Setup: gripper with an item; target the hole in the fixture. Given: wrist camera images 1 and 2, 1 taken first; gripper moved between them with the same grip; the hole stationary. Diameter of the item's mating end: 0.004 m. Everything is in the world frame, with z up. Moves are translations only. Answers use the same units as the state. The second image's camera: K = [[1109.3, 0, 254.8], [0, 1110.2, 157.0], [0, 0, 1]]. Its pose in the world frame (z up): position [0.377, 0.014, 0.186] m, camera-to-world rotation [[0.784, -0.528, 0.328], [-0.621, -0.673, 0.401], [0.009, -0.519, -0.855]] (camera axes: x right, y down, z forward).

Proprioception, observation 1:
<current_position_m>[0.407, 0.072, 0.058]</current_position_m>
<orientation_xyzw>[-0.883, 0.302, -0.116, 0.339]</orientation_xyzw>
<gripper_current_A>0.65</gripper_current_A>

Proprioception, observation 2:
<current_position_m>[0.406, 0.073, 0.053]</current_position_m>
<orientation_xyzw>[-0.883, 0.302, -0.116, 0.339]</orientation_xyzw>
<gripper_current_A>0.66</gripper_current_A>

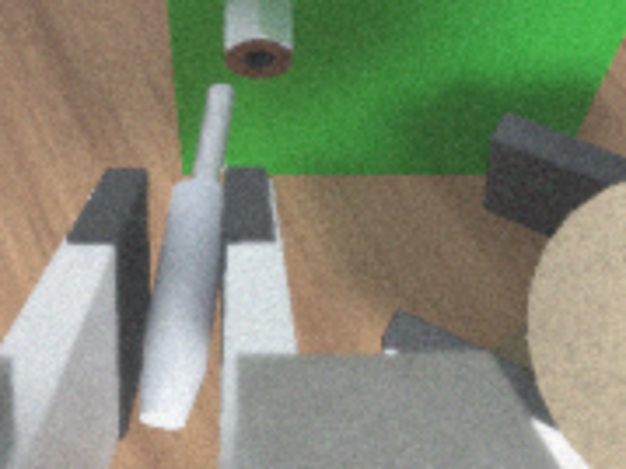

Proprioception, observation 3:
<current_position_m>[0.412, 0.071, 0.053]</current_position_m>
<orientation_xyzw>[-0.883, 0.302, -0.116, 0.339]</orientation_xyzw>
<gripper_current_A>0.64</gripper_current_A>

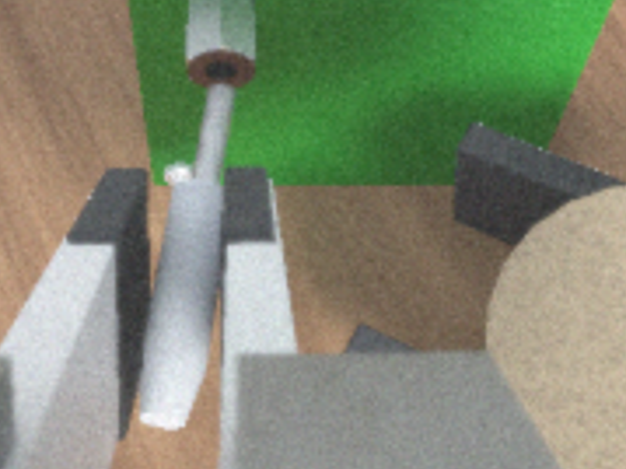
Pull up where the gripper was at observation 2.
[0.406, 0.073, 0.053]
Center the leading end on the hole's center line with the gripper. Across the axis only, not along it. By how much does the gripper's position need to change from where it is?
[0.000, 0.000, 0.003]
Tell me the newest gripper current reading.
0.64 A
